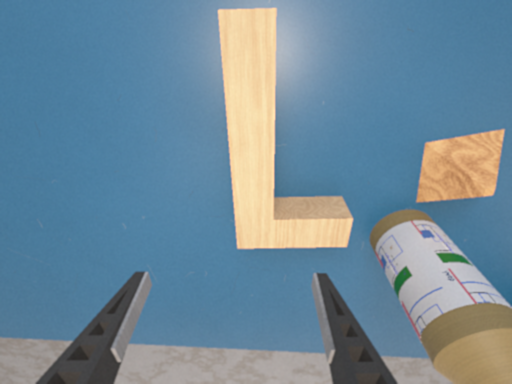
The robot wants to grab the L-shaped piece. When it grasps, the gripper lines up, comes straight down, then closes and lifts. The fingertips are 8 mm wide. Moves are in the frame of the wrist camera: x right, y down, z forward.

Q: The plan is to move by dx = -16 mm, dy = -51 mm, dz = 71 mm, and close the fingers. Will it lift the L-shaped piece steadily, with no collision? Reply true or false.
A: false
